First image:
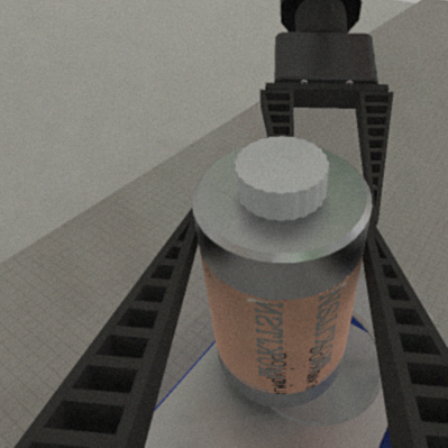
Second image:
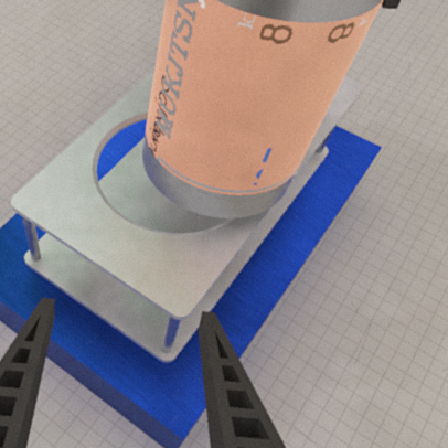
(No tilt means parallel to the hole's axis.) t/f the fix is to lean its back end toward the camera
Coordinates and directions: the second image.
true

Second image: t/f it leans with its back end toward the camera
false

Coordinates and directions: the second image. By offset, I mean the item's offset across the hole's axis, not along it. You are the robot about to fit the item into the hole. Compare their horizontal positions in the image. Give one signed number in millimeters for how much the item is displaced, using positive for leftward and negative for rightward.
-17.1 mm

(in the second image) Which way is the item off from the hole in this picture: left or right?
right

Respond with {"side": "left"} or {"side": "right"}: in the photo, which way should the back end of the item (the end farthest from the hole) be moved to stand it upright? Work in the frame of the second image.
{"side": "left"}
